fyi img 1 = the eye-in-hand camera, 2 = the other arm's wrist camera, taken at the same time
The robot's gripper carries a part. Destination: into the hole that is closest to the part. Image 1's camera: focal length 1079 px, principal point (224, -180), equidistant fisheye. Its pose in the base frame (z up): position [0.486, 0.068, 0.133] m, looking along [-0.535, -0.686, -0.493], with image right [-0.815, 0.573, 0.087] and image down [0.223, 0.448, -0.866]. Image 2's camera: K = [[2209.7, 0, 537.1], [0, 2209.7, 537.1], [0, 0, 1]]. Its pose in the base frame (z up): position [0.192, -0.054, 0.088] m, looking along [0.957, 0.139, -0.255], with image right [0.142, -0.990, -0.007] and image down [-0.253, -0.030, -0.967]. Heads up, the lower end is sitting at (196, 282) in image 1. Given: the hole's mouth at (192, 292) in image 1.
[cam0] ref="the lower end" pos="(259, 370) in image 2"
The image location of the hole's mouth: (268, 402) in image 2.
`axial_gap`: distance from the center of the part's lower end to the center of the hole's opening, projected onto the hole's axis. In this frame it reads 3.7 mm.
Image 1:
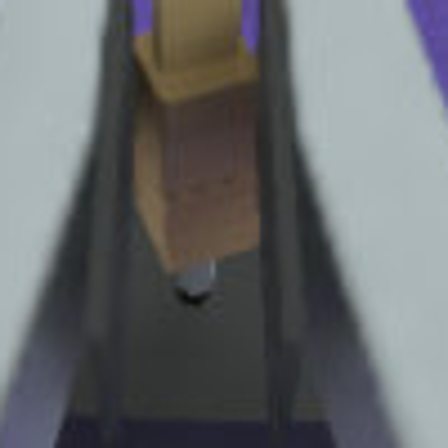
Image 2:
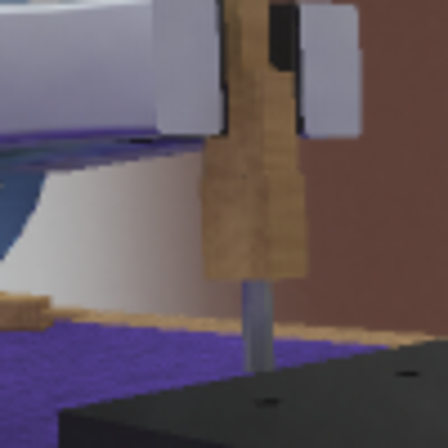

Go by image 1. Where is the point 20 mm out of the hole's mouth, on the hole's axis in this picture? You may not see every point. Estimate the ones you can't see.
(206, 171)
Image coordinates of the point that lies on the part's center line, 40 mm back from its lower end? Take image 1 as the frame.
(197, 8)
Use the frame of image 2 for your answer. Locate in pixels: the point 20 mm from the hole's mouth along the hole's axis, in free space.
(262, 233)
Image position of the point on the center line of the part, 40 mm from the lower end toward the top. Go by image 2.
(247, 24)
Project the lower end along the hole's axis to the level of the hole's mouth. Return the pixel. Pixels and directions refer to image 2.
(260, 401)
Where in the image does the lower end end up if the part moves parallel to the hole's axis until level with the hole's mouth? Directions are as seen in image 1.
(193, 302)
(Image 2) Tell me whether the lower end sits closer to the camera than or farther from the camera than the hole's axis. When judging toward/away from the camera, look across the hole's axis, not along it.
Farther
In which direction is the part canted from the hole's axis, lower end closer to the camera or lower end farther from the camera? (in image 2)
Closer
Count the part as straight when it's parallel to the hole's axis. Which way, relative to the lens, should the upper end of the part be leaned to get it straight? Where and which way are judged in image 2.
Toward the lens
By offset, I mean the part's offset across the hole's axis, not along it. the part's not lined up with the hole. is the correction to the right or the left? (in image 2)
to the right
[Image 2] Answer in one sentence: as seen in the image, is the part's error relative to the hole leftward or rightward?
Its error is leftward.
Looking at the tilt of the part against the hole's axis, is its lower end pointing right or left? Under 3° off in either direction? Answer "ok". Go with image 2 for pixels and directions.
ok
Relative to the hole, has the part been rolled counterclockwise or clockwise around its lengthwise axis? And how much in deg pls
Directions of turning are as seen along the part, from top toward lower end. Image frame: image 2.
Can't tell exactly from this view: somewhere between 10° counterclockwise and 46° counterclockwise. I'd look again from closer, or from another side.
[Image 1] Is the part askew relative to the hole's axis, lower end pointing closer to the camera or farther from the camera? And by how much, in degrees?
Farther, 5°
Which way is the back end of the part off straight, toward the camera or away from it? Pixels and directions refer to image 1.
Toward the camera, by 5°.
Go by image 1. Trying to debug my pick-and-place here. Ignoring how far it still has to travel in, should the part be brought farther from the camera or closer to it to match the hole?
Farther
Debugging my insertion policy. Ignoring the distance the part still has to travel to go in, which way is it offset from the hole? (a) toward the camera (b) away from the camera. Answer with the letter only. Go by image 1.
a
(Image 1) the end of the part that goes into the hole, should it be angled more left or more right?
left
